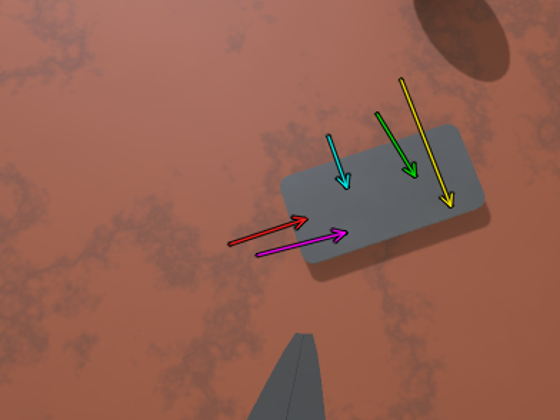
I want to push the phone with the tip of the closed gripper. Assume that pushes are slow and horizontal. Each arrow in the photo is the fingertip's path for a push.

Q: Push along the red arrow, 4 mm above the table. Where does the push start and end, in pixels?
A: From (229, 244) to (305, 219)

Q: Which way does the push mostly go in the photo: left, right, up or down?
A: right

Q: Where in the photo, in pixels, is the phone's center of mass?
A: (381, 193)

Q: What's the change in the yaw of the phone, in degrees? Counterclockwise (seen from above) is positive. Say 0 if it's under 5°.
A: 0
